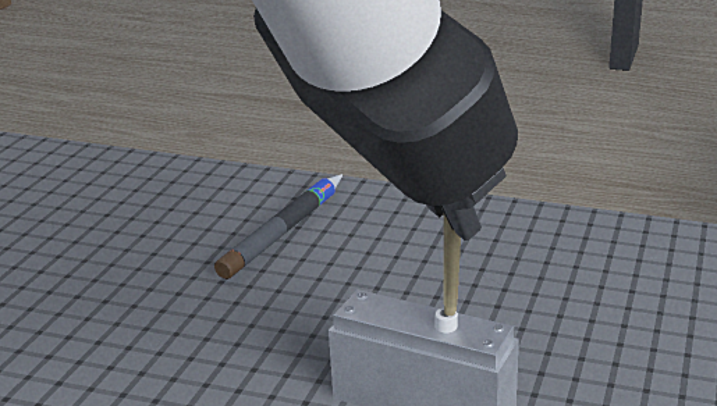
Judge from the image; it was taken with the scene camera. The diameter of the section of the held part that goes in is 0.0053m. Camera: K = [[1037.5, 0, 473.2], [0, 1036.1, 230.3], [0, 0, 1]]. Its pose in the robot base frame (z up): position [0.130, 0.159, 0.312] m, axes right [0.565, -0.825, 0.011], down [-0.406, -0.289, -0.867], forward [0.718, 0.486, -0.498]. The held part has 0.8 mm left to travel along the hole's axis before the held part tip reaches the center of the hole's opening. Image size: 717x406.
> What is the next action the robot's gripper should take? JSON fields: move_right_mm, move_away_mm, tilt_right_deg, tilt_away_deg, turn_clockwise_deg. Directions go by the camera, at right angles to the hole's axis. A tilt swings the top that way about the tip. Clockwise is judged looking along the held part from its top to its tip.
{"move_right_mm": -1.8, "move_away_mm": 0.1, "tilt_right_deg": -1, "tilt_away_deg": 16, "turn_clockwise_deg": 0}
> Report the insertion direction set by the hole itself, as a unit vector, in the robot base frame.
[0.00, 0.00, -1.00]
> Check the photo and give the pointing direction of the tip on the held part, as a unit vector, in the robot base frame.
[0.21, 0.17, -0.96]
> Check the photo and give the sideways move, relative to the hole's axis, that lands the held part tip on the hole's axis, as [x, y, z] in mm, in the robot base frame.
[-0.9, 1.5, 0.0]
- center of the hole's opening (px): (446, 313)
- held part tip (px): (450, 311)
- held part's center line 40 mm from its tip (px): (451, 249)
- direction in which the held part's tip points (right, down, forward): [-0.03, 0.70, 0.72]
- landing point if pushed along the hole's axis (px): (450, 313)
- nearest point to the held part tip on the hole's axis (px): (446, 311)
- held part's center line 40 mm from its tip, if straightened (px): (450, 232)
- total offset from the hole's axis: 2 mm
